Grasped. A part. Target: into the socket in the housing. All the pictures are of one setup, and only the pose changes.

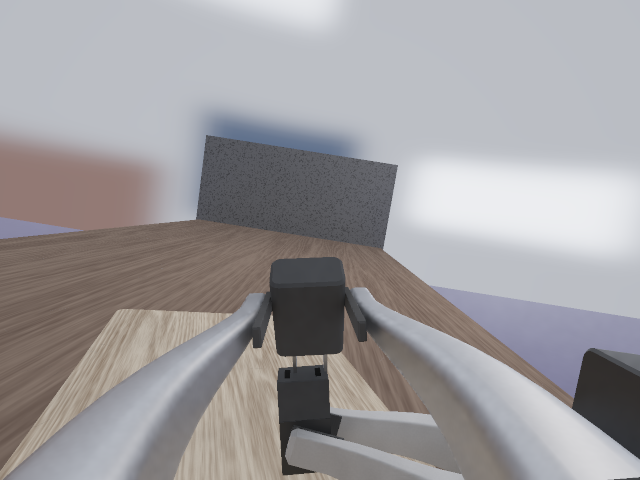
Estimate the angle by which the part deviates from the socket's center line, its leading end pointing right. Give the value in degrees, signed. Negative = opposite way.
0
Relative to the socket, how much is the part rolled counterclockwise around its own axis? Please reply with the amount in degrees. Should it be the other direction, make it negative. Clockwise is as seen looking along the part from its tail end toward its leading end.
-1
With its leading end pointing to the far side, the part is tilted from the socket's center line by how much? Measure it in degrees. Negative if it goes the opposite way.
25
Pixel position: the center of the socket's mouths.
[302, 372]

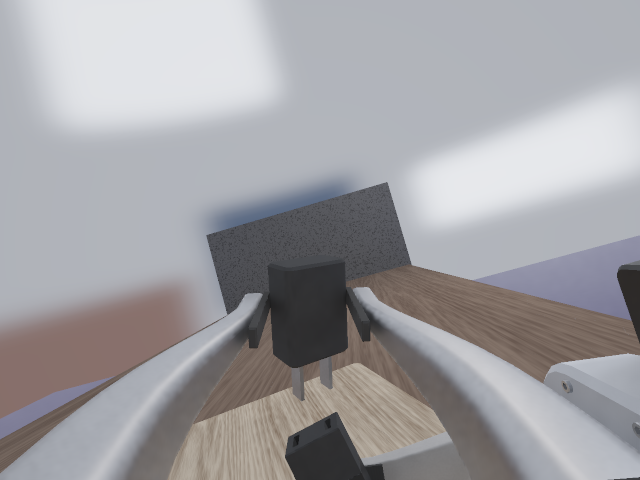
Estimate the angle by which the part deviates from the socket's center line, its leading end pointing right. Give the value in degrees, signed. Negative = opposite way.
-22
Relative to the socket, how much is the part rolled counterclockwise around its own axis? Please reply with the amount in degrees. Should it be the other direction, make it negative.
32
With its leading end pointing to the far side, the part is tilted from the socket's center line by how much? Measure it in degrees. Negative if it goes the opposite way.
15
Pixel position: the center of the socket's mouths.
[311, 432]

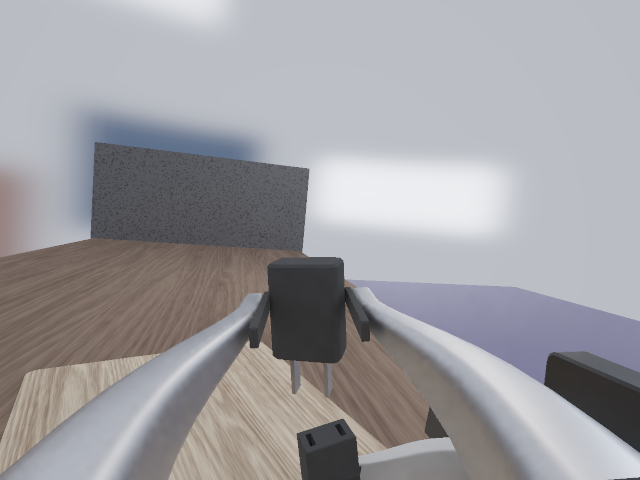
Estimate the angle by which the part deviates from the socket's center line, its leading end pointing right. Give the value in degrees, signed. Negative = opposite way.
-3
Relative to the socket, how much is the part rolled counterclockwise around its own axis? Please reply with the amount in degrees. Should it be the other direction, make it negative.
-34
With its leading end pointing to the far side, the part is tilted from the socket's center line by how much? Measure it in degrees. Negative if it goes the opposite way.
-1
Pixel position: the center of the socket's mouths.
[325, 434]

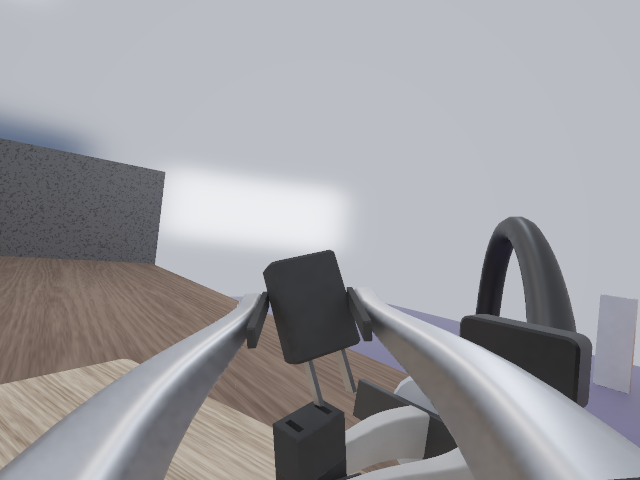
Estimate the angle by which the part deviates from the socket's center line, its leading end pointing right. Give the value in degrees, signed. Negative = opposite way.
13
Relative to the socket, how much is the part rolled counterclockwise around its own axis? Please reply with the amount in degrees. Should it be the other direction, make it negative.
-20
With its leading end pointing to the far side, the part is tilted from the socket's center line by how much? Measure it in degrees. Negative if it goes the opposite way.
-19
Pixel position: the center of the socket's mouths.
[309, 416]

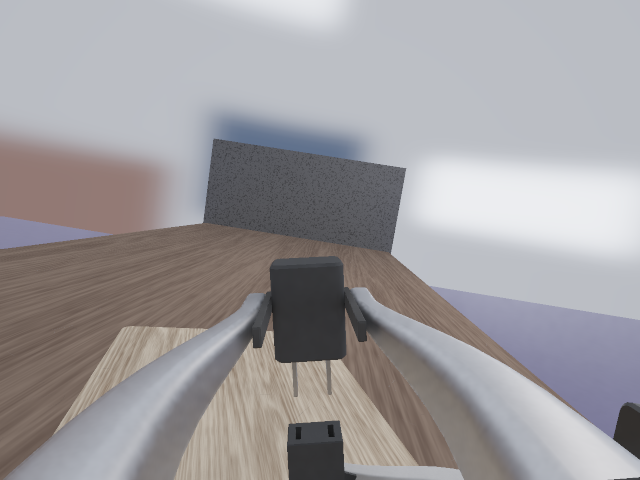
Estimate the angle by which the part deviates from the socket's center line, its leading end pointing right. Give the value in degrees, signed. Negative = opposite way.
0
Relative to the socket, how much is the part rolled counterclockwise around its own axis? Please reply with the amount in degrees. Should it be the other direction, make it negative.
0
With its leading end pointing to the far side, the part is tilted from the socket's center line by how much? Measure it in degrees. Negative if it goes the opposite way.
0
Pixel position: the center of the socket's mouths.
[314, 431]

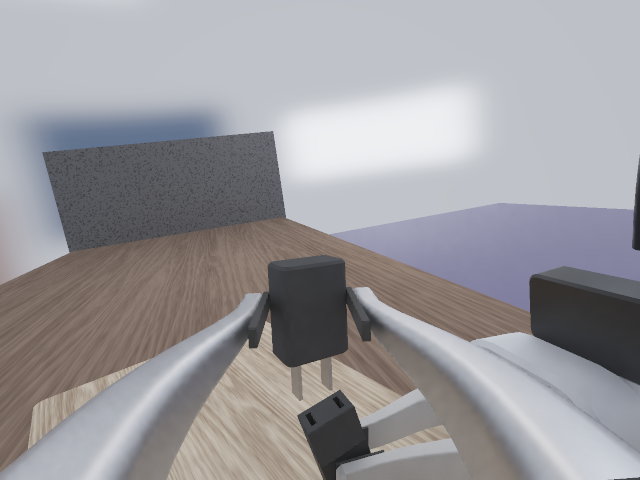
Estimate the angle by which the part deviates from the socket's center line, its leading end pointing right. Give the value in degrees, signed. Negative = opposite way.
-17
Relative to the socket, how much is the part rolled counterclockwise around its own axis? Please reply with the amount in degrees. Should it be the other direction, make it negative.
6
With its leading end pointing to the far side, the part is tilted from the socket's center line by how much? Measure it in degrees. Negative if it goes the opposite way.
-5
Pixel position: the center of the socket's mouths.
[324, 410]

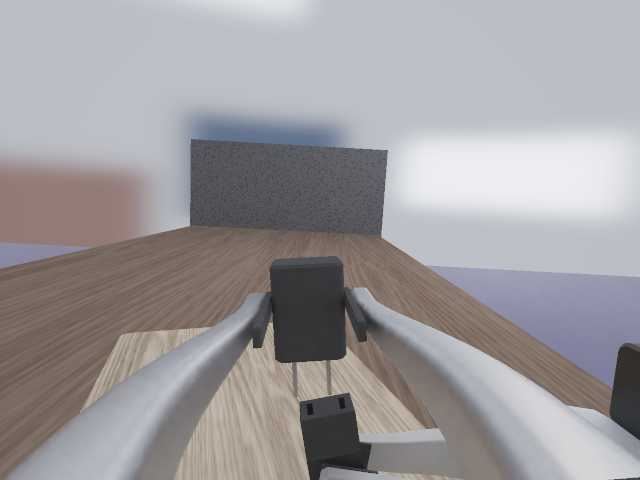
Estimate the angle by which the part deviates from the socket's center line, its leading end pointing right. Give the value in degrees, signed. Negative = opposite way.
-6
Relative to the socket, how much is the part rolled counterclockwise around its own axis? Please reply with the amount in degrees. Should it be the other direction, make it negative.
-2
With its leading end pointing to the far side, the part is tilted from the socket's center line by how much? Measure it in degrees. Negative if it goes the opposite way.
-1
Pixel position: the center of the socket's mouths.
[326, 406]

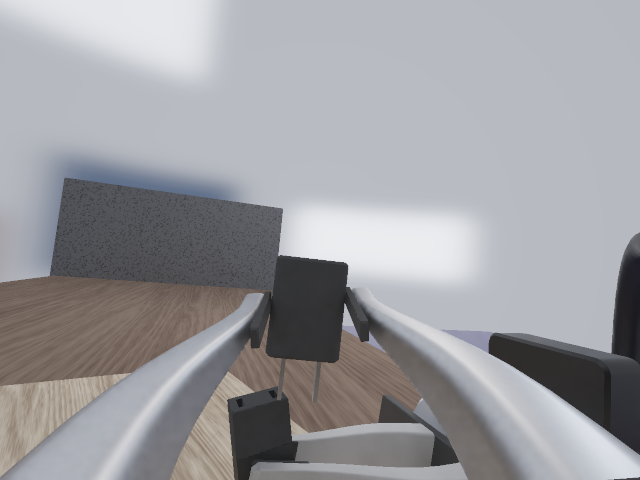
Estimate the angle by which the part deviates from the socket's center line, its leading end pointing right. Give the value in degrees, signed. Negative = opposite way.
-12
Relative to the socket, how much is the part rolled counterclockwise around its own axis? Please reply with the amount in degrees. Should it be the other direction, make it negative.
-19
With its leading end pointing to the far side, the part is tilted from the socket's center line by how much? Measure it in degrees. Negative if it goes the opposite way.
-3
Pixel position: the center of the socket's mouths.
[257, 398]
